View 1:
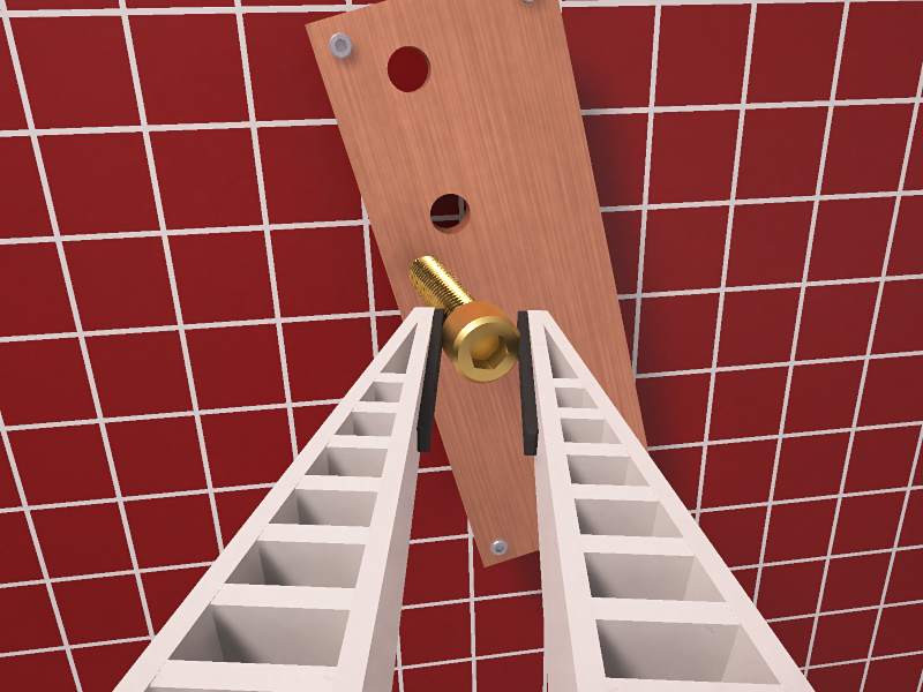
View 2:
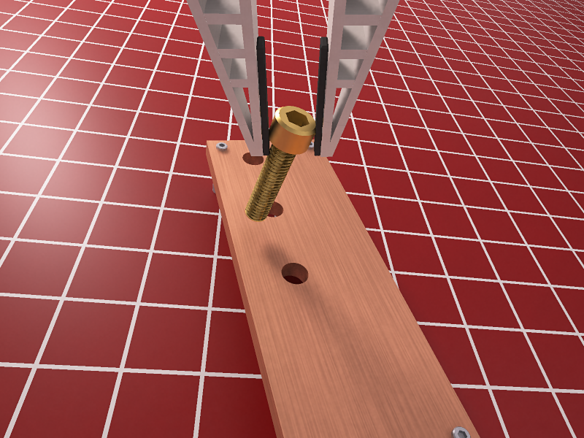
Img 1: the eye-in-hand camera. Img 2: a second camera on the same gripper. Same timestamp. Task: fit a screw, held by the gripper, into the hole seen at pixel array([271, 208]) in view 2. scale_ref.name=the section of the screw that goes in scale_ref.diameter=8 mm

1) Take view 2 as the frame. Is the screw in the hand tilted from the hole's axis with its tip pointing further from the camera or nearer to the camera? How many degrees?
4° further

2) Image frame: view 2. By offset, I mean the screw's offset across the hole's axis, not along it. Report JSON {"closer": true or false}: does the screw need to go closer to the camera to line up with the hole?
{"closer": false}

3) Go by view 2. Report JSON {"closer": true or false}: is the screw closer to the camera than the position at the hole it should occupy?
{"closer": true}

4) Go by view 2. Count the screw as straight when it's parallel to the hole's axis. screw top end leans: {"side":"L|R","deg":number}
{"side":"R","deg":10}
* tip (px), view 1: (426, 272)
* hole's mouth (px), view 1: (450, 214)
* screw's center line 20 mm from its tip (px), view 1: (452, 306)
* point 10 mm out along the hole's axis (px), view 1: (456, 223)
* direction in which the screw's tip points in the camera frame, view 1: [-0.30, -0.41, 0.86]
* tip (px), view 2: (255, 213)
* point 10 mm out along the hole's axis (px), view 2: (275, 188)
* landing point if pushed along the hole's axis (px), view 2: (253, 228)
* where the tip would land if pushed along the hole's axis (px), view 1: (423, 264)
